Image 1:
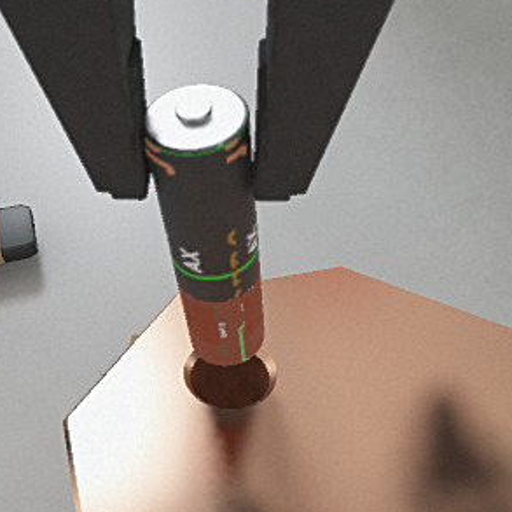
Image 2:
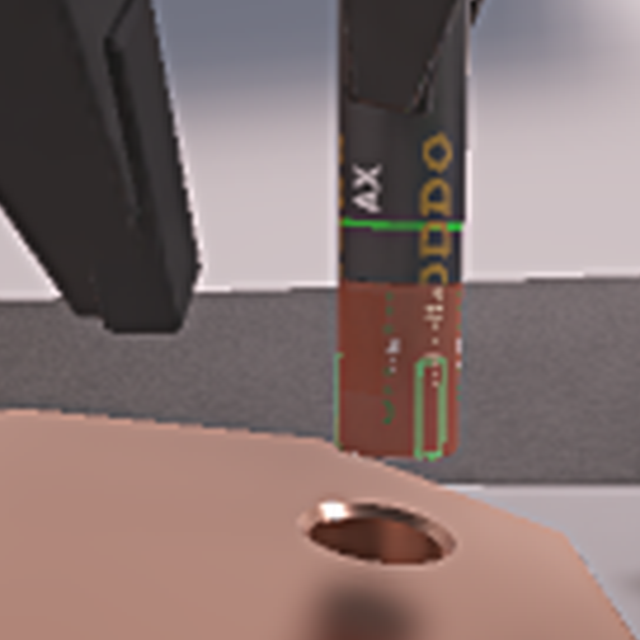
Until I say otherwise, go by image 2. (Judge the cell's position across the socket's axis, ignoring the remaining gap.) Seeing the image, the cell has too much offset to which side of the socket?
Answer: The right
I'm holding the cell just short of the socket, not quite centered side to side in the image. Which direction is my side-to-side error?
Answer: Rightward.
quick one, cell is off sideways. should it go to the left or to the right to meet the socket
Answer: to the left
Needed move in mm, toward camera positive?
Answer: 0.8 mm
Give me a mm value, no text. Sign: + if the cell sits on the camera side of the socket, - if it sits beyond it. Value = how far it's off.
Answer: -0.8
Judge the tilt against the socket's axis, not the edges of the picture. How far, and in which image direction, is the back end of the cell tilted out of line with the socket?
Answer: 8° to the left
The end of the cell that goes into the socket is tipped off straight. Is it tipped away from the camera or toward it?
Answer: toward
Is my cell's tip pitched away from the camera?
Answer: No.
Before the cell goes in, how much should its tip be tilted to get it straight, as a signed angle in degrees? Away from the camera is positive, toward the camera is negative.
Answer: +7°
